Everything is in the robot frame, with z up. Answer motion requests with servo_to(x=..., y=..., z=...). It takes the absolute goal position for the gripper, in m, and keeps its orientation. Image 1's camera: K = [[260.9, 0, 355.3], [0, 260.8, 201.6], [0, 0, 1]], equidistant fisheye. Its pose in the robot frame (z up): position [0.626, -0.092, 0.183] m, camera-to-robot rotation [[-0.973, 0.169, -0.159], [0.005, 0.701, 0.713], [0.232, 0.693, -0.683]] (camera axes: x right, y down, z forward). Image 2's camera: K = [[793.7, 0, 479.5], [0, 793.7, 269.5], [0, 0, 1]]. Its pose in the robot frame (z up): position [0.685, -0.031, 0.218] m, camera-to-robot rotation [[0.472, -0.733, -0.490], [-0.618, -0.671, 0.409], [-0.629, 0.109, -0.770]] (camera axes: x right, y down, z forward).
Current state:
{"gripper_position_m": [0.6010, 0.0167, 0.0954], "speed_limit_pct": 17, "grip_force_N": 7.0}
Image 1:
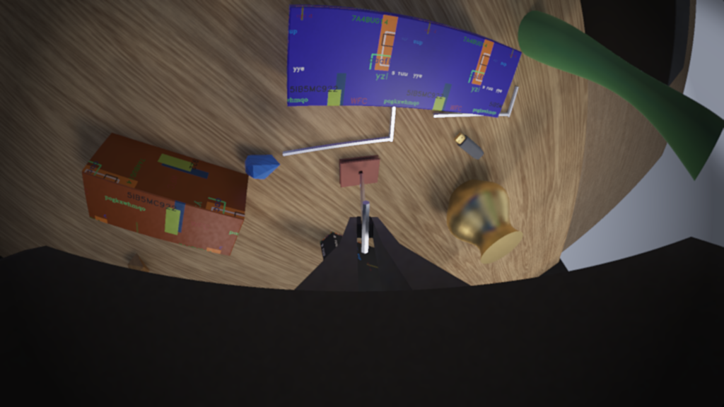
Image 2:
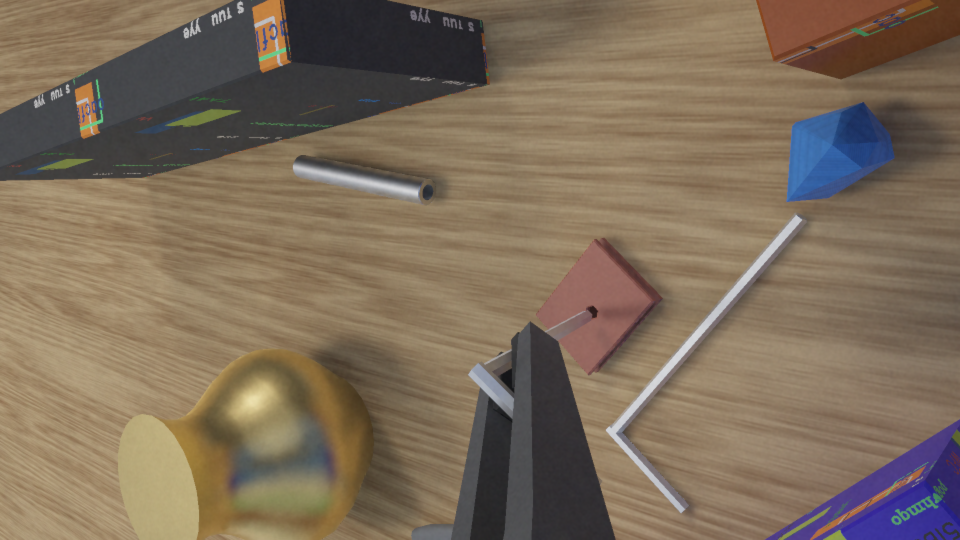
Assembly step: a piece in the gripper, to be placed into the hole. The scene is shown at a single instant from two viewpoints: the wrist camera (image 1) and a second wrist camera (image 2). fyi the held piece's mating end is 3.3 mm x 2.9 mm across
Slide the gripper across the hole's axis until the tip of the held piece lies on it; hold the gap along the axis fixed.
servo_to(x=0.6007, y=0.0175, z=0.0954)

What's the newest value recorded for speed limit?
17%

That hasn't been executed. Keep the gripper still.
servo_to(x=0.6010, y=0.0167, z=0.0954)
